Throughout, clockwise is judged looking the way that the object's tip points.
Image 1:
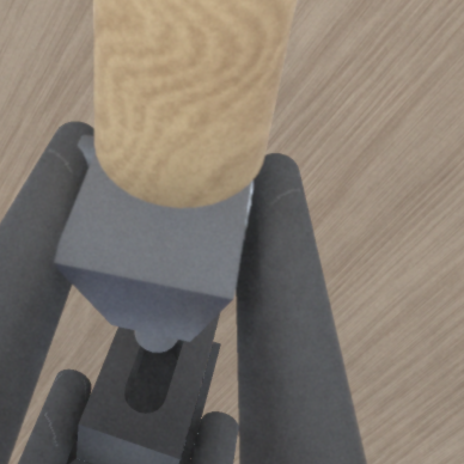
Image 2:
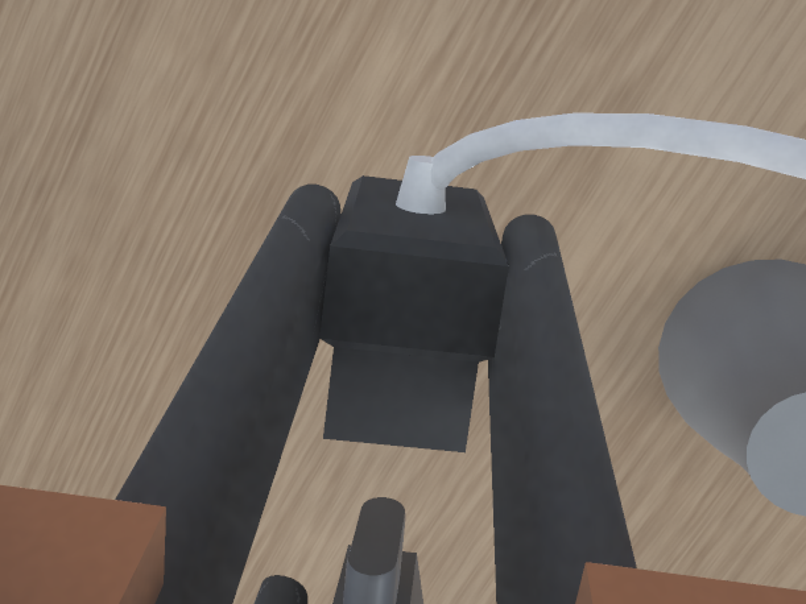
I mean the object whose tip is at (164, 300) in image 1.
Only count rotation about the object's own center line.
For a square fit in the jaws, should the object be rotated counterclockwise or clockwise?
Counterclockwise
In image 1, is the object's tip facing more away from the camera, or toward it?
Away
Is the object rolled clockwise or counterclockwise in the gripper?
Clockwise
